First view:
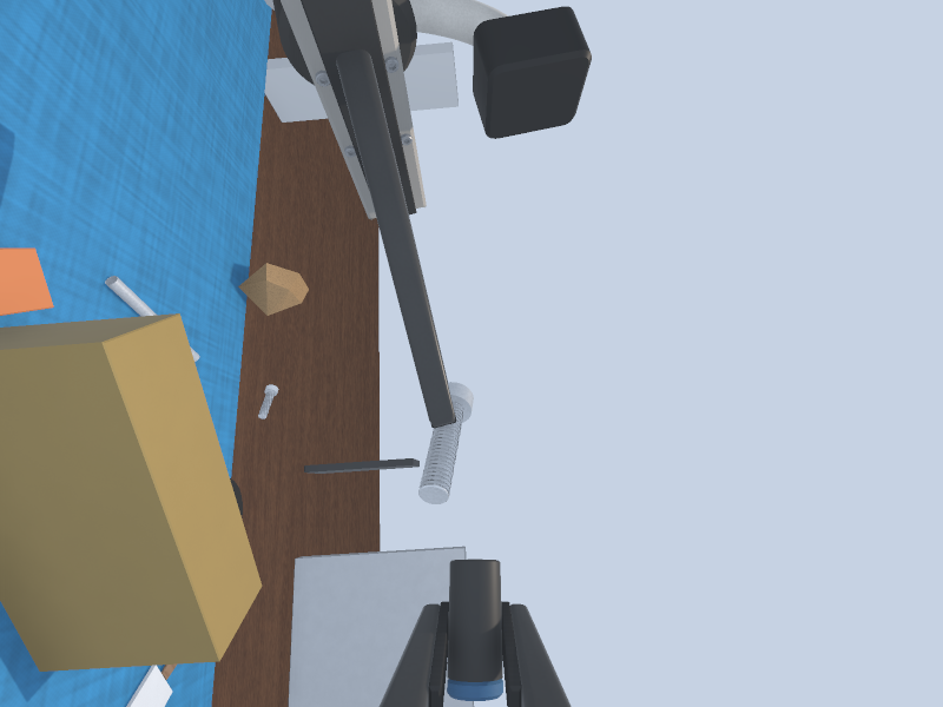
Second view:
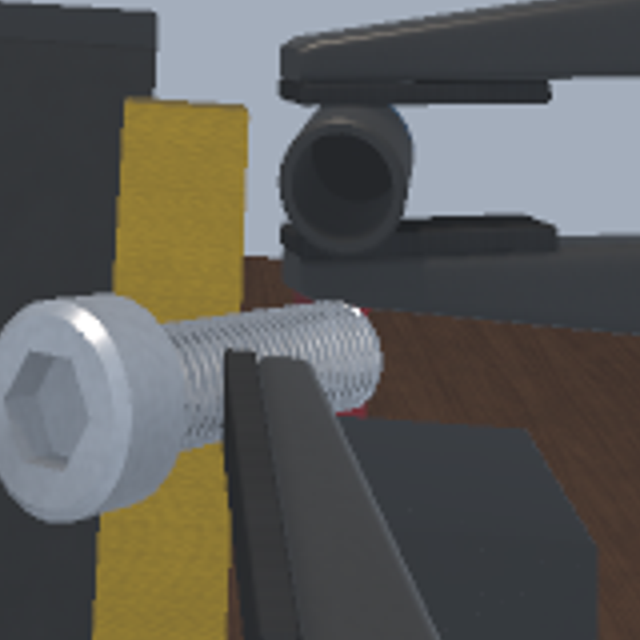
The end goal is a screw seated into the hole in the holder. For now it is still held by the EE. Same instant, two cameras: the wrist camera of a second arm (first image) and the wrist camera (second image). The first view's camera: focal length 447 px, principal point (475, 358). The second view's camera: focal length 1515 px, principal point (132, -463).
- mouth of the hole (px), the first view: (475, 560)
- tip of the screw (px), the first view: (433, 495)
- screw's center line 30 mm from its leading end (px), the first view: (450, 411)
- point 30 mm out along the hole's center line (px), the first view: (475, 437)
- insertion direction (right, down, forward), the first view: [0.00, 0.89, -0.45]
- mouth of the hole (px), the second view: (342, 187)
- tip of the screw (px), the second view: (341, 354)
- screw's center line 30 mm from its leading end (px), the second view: (117, 396)
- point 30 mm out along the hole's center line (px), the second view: (313, 252)
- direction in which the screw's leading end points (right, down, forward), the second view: [0.60, 0.30, 0.74]
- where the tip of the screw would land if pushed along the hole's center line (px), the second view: (352, 310)
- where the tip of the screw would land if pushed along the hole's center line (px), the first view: (430, 560)
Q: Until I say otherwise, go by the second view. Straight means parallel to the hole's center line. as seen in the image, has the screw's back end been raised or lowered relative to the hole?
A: it's been raised.
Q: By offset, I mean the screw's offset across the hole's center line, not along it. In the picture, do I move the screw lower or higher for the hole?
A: Move it higher in the picture.
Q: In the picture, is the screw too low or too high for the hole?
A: It's too low in the picture.
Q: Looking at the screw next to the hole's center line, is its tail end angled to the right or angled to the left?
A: left
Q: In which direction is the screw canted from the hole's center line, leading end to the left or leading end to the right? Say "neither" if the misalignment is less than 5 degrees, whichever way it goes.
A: right
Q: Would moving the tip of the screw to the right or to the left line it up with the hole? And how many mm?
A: left, 0.6 mm
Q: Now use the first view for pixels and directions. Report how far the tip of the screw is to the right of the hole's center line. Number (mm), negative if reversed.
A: -10.4
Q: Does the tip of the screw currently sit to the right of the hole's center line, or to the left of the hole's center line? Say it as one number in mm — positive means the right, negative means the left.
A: -10.4
